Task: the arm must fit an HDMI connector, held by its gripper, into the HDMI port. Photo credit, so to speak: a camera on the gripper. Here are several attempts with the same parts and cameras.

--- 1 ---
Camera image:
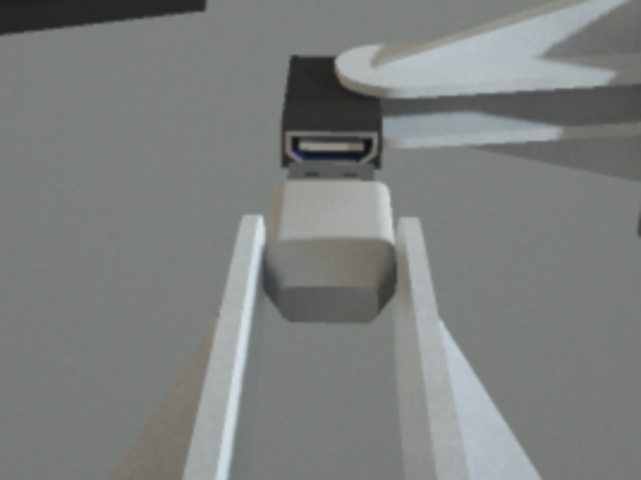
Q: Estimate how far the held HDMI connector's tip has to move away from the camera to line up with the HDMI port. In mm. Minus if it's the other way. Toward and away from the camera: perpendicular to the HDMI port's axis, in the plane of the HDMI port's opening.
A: 0.0
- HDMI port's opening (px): [331, 148]
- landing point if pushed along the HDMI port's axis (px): [331, 148]

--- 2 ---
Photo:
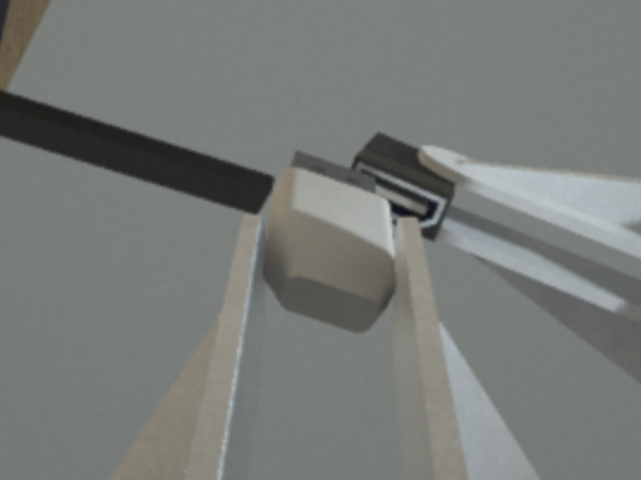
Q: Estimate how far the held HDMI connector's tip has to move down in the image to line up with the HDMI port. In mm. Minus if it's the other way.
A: 4.6
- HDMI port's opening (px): [394, 198]
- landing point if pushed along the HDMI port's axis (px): [335, 170]

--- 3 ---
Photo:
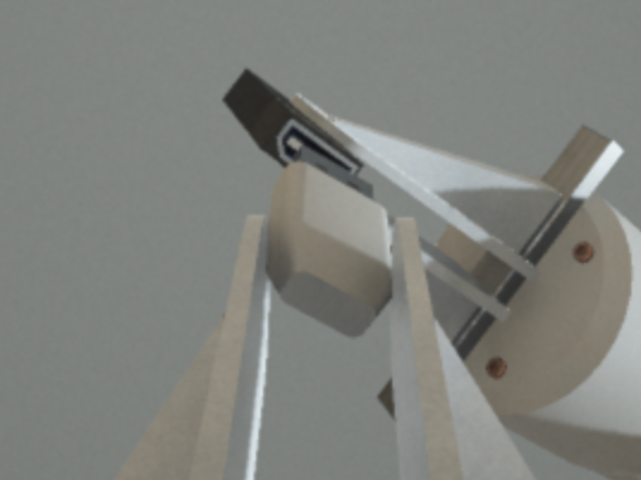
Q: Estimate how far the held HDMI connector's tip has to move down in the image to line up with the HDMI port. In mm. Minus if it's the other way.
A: 0.1
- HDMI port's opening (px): [314, 158]
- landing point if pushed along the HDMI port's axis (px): [314, 157]

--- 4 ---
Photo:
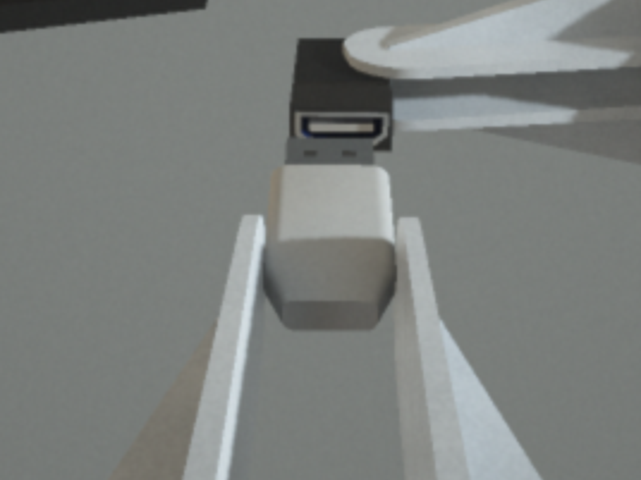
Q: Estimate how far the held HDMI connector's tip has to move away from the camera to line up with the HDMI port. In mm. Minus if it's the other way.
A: 0.6
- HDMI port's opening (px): [341, 129]
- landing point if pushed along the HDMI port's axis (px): [329, 126]

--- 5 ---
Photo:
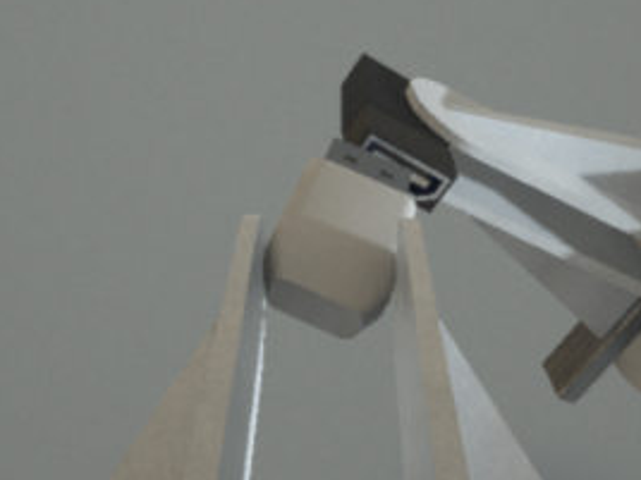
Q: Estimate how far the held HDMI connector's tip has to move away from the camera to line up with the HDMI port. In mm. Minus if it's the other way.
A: 3.5
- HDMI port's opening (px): [400, 171]
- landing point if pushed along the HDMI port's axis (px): [368, 156]

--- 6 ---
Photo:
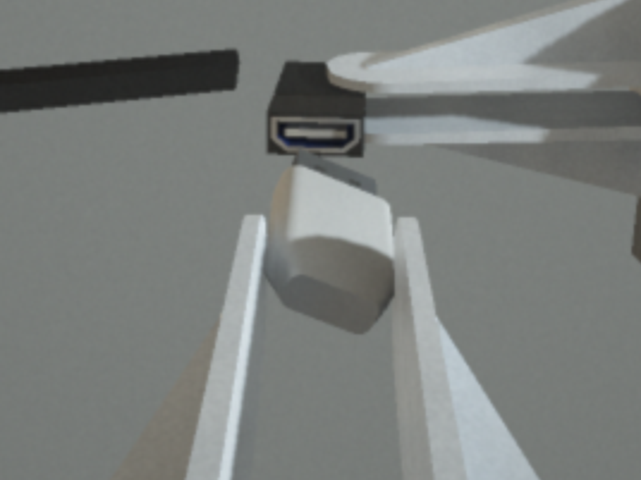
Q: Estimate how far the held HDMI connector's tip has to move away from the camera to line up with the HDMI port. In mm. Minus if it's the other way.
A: -0.8
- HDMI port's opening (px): [315, 135]
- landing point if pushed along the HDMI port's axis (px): [335, 142]

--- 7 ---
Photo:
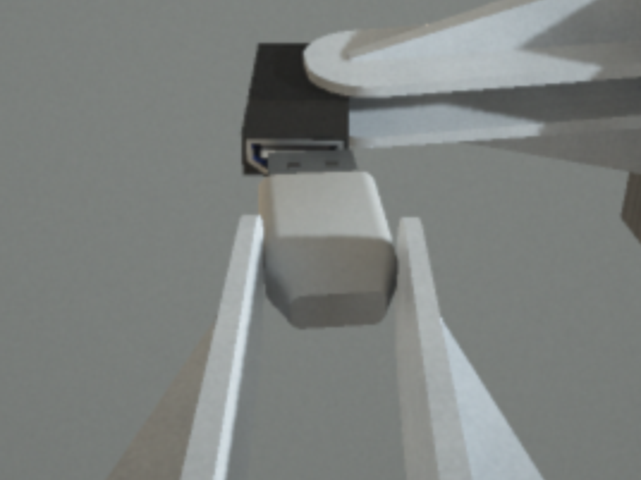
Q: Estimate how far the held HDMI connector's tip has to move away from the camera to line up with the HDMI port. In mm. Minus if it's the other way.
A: 0.2
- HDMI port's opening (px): [295, 156]
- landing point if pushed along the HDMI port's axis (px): [309, 156]

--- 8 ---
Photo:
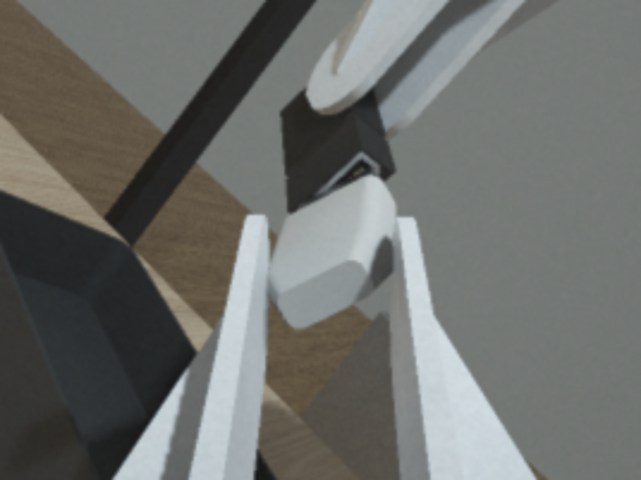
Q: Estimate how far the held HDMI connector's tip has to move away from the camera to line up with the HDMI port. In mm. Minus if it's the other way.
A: 0.0
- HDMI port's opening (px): [341, 193]
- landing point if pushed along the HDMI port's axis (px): [341, 193]
